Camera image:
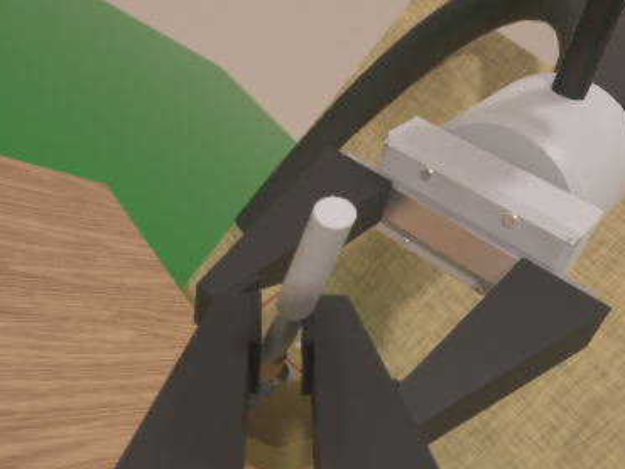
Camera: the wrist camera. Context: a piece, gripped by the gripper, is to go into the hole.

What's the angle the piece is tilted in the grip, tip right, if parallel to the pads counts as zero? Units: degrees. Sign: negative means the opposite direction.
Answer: -13
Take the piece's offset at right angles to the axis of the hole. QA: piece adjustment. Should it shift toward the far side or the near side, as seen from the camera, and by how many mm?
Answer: Far side, 2.3 mm
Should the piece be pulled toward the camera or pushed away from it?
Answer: pushed
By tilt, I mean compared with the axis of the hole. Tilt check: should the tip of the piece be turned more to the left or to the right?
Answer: right
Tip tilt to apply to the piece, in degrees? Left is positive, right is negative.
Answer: -13°
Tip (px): [266, 369]
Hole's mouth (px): [274, 371]
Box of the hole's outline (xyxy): [260, 358, 289, 384]
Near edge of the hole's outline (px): [274, 384]
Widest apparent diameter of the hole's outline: 29 px
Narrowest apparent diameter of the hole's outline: 26 px
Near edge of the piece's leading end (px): [266, 380]
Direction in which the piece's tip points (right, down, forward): [-0.24, 0.67, 0.70]
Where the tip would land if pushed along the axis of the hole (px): [266, 379]
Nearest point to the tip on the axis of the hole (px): [275, 361]
